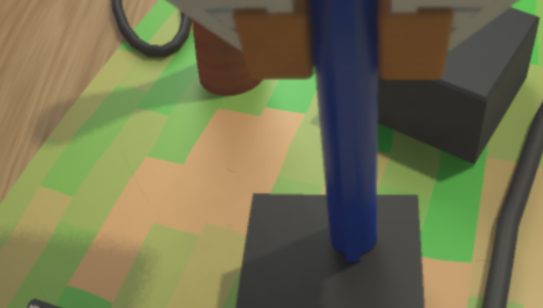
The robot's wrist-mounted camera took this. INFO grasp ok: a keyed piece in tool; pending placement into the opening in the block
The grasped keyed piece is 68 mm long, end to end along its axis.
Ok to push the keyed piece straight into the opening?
Yes. It's lined up and straight, so guide it straight in.
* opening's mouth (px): (353, 236)
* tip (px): (353, 236)
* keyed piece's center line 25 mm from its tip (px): (350, 159)
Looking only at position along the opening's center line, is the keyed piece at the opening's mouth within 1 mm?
yes
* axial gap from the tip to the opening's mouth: 0.2 mm
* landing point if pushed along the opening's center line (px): (353, 237)
